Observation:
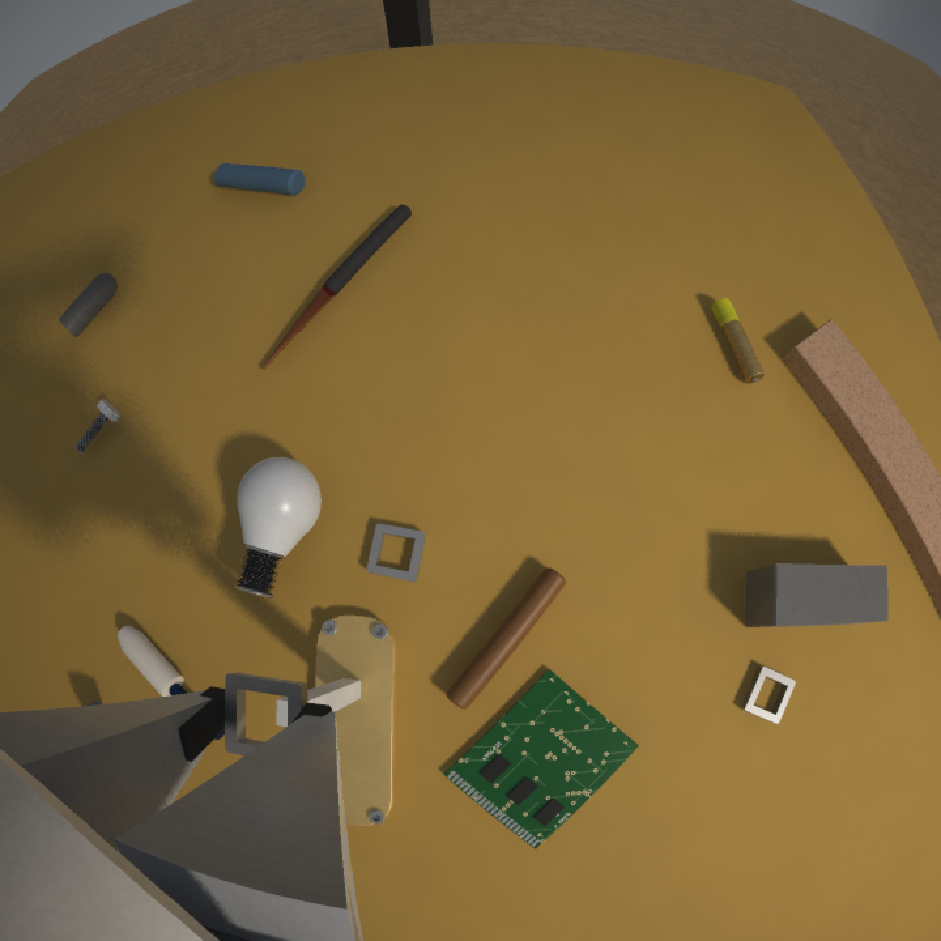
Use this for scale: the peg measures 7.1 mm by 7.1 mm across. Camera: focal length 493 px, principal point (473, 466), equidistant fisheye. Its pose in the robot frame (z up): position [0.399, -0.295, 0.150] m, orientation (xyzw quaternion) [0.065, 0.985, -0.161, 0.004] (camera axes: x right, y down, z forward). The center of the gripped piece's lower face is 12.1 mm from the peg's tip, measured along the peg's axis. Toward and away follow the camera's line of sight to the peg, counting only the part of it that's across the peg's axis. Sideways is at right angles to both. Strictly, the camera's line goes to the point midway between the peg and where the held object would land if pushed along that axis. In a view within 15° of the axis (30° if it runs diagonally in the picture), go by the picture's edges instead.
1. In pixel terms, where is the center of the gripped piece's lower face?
(269, 716)
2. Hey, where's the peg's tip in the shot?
(288, 714)
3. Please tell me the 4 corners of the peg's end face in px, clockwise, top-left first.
(276, 699), (301, 703), (301, 729), (276, 725)
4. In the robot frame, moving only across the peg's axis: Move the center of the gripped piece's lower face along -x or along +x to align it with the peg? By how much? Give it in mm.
0 mm
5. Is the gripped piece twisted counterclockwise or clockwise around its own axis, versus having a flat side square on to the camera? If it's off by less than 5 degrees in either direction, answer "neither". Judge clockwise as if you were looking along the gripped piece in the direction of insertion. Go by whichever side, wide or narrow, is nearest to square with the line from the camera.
clockwise
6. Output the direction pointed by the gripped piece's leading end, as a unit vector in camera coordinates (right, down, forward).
[0.03, 0.31, 0.95]
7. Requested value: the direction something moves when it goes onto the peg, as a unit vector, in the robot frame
[0.00, 0.00, -1.00]
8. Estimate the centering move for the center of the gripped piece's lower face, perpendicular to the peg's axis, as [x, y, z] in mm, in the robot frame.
[0.2, 1.2, 0.0]
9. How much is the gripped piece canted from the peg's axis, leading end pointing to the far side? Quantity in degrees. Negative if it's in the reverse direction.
0
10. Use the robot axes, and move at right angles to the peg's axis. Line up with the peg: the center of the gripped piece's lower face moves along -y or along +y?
+y
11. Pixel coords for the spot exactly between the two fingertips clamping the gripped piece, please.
(269, 711)
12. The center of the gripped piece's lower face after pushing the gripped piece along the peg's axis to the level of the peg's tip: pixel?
(288, 709)
